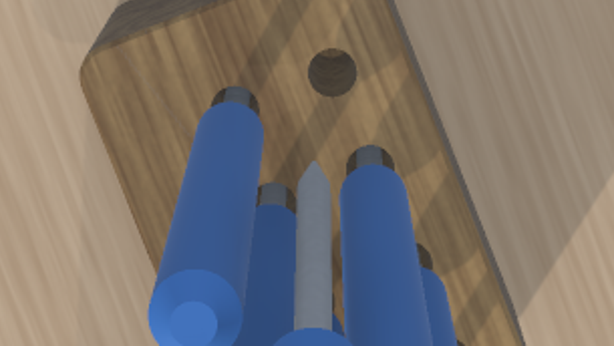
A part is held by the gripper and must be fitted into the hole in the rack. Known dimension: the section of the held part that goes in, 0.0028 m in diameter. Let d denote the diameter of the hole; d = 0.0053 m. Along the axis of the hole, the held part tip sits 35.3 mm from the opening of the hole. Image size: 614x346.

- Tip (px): (314, 162)
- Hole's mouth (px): (332, 72)
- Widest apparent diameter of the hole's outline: 49 px
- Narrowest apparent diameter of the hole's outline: 48 px
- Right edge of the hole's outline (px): (357, 72)
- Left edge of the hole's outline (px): (307, 72)
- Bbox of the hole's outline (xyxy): [307, 48, 357, 97]
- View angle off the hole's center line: 13 degrees
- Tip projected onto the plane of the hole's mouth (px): (314, 69)
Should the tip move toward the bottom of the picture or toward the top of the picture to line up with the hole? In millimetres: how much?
0 mm
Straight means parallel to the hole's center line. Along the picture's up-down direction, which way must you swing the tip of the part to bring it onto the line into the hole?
Downward
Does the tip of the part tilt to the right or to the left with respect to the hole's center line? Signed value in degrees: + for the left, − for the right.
0
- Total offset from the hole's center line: 2 mm
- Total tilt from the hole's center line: 13 degrees
